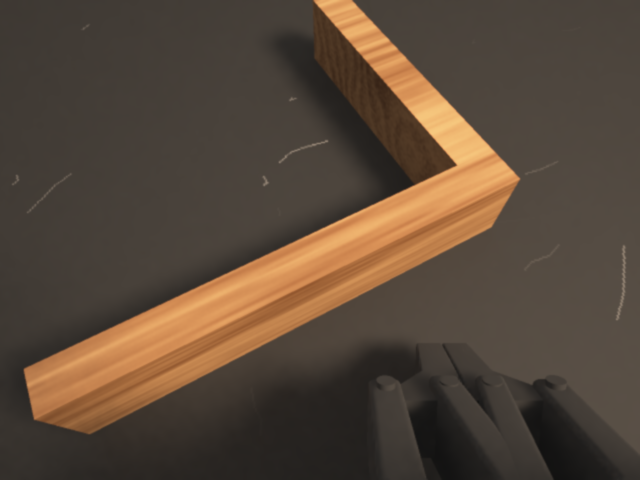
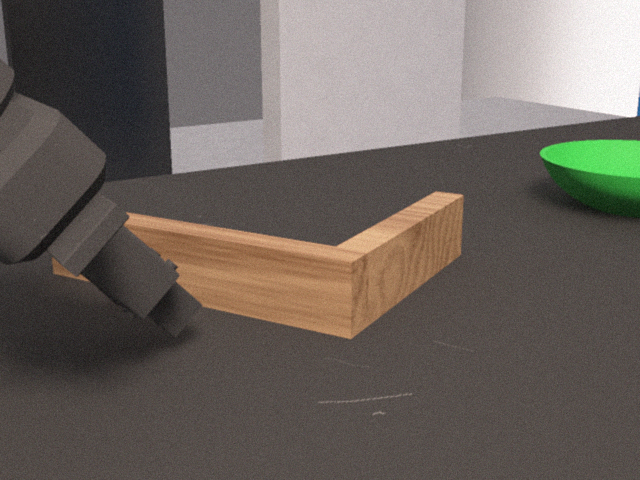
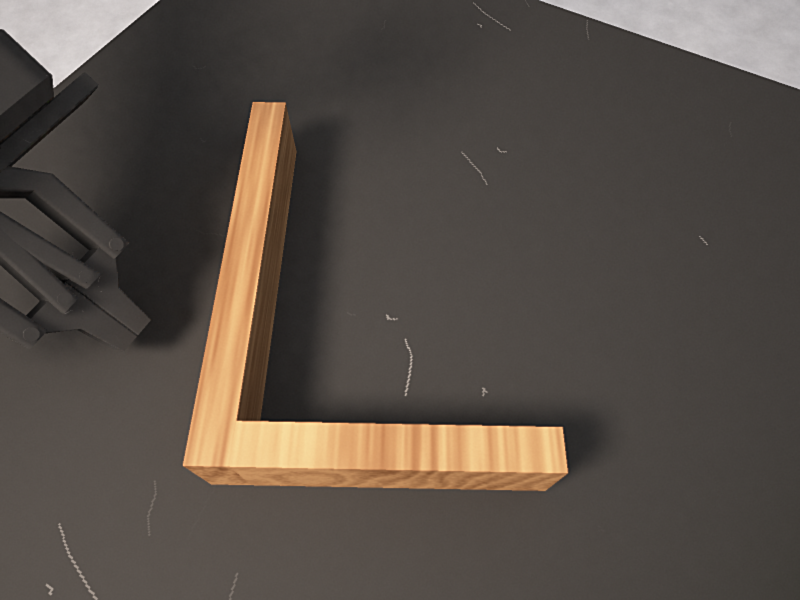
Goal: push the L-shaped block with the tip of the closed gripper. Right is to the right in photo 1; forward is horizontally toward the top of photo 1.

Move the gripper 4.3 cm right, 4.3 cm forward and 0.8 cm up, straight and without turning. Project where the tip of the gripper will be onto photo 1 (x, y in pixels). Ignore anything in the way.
(560, 230)

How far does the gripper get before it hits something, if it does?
All the way
